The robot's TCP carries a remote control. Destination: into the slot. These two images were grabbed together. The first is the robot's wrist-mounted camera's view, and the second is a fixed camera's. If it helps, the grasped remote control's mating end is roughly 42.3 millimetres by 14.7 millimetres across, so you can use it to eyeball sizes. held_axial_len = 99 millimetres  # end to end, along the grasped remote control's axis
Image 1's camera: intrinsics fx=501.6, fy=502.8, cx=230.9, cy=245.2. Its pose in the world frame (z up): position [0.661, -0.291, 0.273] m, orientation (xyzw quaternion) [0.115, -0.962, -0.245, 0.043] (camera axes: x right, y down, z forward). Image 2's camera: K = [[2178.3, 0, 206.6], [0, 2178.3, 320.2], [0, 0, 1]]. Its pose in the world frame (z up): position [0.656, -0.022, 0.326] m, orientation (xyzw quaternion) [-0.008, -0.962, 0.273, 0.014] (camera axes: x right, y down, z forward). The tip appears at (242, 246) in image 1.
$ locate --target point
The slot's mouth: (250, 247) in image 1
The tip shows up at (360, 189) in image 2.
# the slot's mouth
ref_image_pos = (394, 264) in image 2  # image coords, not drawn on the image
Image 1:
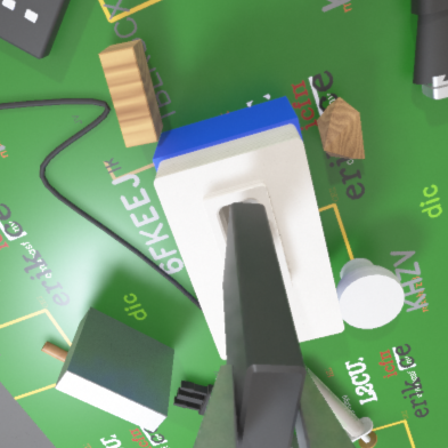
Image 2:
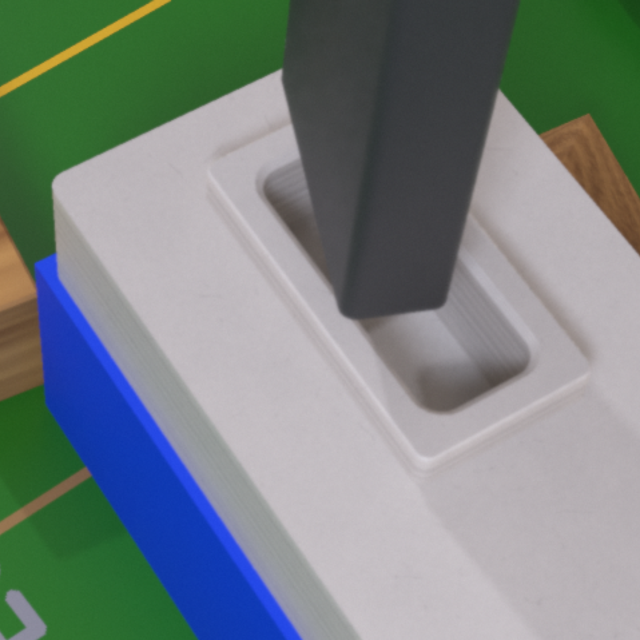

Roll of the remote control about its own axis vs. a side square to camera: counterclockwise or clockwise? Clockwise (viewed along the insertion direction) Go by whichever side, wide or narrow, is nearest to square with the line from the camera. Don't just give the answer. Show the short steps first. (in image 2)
Across its tip, its midline runs from (316, 195) to (404, 184)
Square to the camera, that would run from (316, 182) to (405, 197)
So it's rolled about 20° counterclockwise
So: counterclockwise
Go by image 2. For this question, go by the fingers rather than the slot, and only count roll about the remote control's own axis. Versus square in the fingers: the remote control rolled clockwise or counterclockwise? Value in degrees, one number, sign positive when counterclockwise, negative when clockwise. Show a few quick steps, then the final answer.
Across its tip, its midline runs from (316, 195) to (404, 184)
Square in the fingers, that would run from (318, 199) to (403, 180)
So it's rolled about 7° clockwise
So: -7
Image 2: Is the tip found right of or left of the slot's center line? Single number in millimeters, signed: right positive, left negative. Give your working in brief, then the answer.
Tip at (360, 189), slot at (394, 264)
Gap along the axis ≈ 10.7 mm
Pushed straight in, it lands at (354, 233)
Its miss has a component of 44.5 px left
Scale that way ≈ 7.19 px/mm
Offset = 44.5 / 7.19 = 6.2 mm
So: -6.2
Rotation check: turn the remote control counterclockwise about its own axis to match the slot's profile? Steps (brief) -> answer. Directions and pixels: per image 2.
Across its tip, its midline runs from (316, 195) to (404, 184)
Matched to the slot, that would run from (323, 207) to (398, 171)
So it's rolled about 21° clockwise
So: yes
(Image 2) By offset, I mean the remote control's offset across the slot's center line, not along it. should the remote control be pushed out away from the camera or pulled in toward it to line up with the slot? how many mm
pulled in toward the camera, 4.1 mm
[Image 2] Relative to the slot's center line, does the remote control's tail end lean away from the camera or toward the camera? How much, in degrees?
away, 1 deg
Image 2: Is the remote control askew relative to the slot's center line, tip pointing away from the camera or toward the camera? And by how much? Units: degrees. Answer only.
toward, 1 deg
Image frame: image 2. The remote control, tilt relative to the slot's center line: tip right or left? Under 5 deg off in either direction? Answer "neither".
neither
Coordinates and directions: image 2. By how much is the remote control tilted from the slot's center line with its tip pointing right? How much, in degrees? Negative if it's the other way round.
-1
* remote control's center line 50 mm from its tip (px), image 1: (252, 317)
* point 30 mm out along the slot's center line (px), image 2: (417, 135)
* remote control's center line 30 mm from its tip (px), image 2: (384, 48)
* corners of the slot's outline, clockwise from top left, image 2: (253, 176), (358, 125), (542, 358), (433, 416)
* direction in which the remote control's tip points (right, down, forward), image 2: [-0.04, 0.53, 0.85]
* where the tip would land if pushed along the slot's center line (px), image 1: (241, 235)
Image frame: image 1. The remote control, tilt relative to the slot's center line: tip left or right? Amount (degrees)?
left, 1 deg
